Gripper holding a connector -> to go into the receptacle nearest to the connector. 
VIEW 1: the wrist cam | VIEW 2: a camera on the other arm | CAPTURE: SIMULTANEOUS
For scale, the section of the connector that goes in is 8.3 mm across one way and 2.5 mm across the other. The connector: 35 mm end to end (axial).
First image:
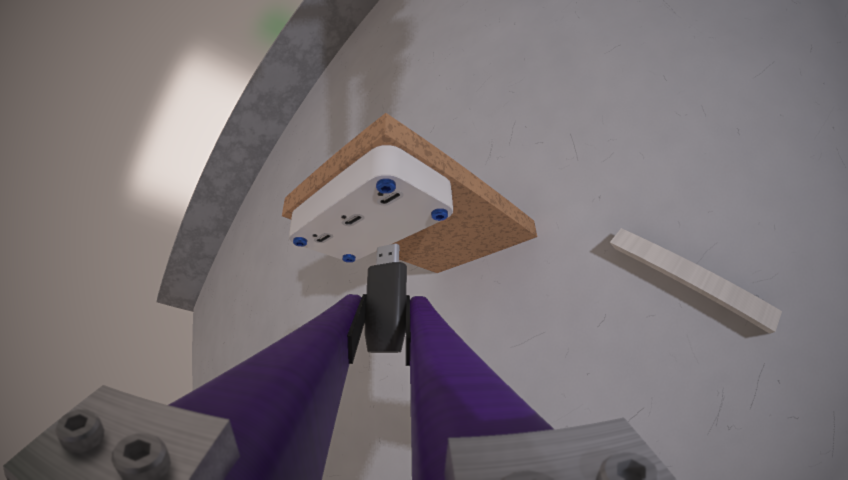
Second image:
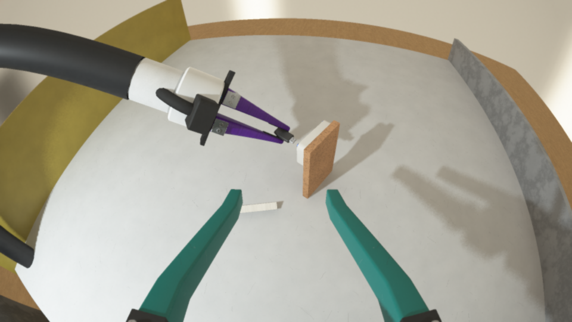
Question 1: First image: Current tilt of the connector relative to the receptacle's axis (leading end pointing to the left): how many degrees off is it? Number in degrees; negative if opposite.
-2.2
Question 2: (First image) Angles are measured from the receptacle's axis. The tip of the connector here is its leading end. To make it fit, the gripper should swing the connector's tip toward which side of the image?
Left
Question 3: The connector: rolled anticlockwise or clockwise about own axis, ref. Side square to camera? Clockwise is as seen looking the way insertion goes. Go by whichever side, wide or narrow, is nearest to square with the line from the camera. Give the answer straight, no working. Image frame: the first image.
Anticlockwise
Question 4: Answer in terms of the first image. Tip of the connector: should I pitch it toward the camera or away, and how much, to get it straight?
Away, 2.5°
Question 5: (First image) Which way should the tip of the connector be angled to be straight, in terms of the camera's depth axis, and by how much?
Away from the camera, 2.5°
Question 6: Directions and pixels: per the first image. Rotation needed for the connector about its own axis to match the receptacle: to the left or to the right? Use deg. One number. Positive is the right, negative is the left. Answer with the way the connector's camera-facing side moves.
-16.7
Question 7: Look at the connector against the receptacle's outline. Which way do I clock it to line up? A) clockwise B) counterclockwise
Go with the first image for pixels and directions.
B
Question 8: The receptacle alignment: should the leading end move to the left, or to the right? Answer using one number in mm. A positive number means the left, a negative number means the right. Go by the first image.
-0.6
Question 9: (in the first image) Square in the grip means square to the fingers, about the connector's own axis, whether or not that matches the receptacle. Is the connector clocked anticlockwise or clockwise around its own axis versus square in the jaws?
Anticlockwise
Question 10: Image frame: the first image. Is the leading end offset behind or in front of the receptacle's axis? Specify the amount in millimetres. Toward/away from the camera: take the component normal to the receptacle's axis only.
Behind, 5.4 mm
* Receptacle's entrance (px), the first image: [390, 198]
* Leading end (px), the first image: [388, 246]
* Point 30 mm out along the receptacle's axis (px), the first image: [389, 282]
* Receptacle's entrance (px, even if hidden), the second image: [301, 146]
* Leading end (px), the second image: [294, 141]
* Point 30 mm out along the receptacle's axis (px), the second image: [284, 137]
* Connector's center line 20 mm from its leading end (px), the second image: [283, 134]
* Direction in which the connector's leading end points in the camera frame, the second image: [0.72, 0.51, -0.46]
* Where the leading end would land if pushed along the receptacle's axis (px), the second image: [303, 146]
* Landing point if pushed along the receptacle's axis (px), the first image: [388, 206]
